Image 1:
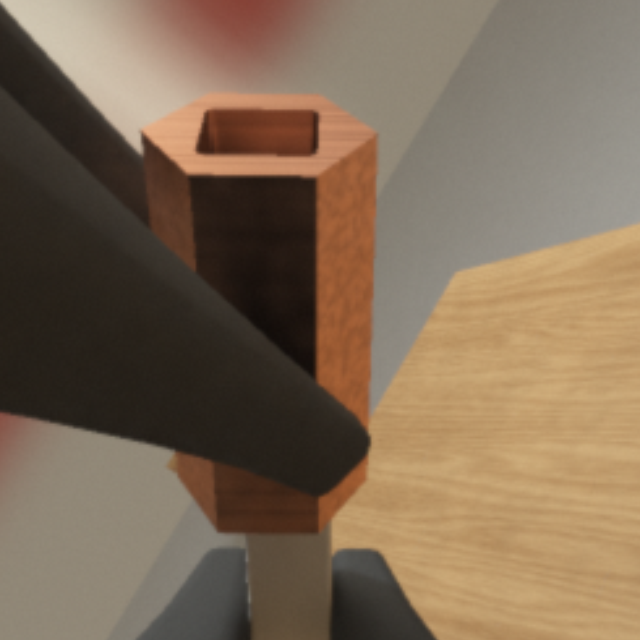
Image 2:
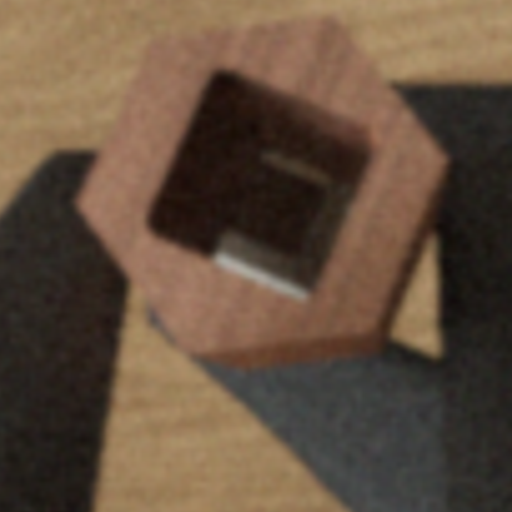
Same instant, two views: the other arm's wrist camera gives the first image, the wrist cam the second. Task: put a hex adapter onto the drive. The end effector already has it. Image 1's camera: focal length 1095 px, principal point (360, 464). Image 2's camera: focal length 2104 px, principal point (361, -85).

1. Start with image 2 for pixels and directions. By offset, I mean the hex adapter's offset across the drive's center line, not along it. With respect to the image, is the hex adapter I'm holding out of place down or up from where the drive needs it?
down
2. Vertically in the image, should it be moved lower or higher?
Higher
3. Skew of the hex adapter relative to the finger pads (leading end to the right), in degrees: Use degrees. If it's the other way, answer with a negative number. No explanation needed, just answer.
1
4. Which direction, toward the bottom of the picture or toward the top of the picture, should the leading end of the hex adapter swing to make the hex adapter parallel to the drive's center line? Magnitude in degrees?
0 deg
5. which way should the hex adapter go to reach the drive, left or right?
left
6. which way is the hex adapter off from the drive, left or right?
right
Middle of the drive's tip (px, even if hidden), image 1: (288, 470)
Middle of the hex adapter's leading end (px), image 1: (272, 481)
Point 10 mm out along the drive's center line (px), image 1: (284, 355)
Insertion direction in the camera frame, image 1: [-0.02, 0.78, 0.63]
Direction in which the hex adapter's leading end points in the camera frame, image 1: [-0.02, 0.78, 0.63]
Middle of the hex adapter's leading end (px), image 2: (298, 239)
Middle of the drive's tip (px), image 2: (276, 207)
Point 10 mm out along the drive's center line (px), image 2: (262, 186)
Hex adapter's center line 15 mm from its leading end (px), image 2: (279, 209)
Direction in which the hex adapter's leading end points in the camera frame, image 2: [0.02, 0.23, 0.97]
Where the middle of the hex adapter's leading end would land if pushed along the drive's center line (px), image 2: (299, 240)
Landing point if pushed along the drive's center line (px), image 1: (273, 485)
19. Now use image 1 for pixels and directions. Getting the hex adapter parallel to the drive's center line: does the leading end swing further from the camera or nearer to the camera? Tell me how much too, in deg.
0 deg
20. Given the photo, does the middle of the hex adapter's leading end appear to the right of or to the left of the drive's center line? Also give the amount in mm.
1 mm left
